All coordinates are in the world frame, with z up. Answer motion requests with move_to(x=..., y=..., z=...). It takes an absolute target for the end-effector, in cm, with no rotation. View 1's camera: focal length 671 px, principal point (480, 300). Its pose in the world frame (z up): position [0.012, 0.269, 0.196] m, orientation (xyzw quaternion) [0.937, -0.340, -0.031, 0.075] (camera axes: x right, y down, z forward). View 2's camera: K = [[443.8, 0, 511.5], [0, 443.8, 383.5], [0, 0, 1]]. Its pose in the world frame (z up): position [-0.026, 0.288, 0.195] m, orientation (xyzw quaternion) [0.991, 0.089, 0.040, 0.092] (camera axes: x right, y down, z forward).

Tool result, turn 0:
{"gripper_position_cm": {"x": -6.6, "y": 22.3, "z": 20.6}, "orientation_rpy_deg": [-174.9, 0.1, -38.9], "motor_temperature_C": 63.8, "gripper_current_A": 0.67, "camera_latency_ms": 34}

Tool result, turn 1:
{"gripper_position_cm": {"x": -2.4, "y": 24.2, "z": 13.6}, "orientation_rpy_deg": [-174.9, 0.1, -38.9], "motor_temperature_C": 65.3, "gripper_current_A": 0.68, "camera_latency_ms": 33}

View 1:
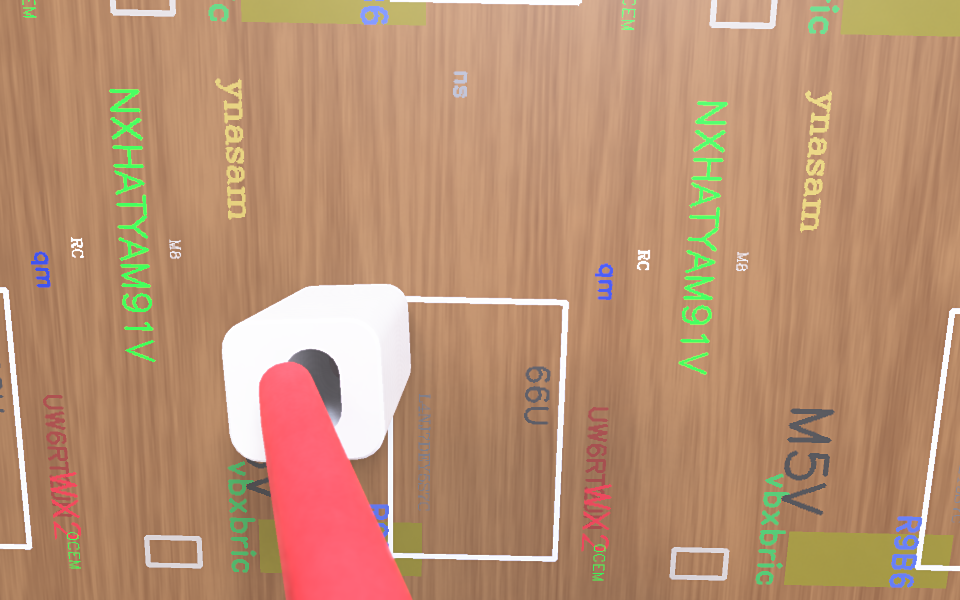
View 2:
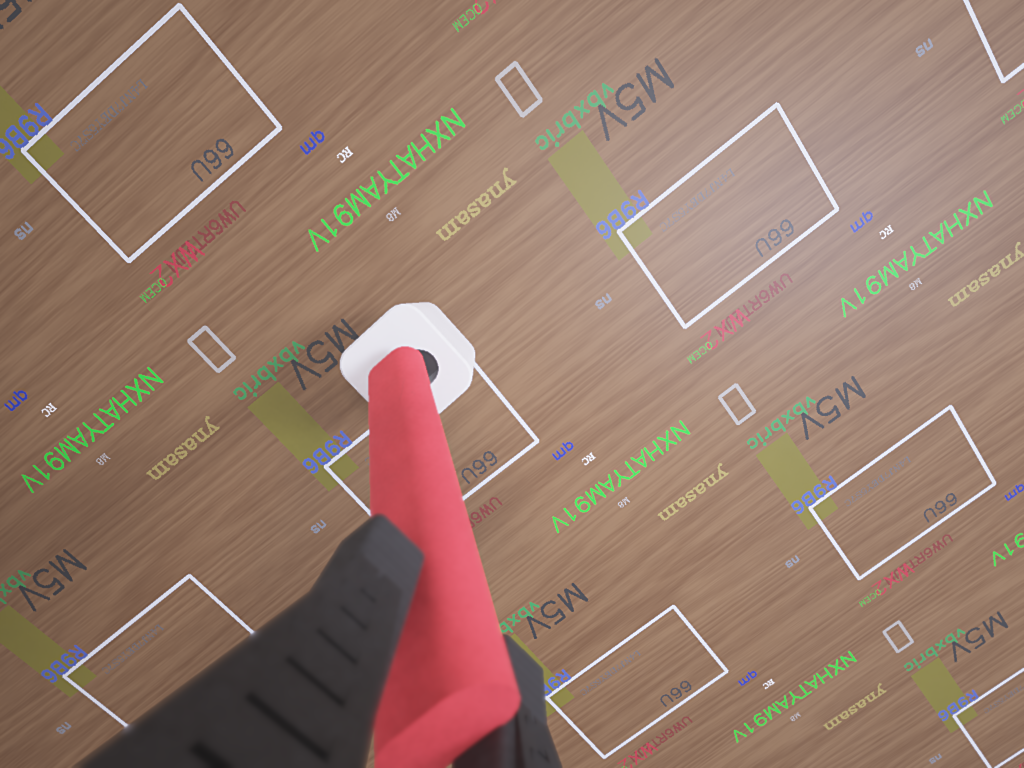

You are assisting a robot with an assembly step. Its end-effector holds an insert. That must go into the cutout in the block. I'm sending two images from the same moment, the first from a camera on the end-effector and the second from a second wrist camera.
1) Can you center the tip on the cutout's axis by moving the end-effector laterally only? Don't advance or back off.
move_to(x=-2.0, y=24.0, z=13.6)
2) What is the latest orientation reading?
[-174.9, 0.1, -38.9]
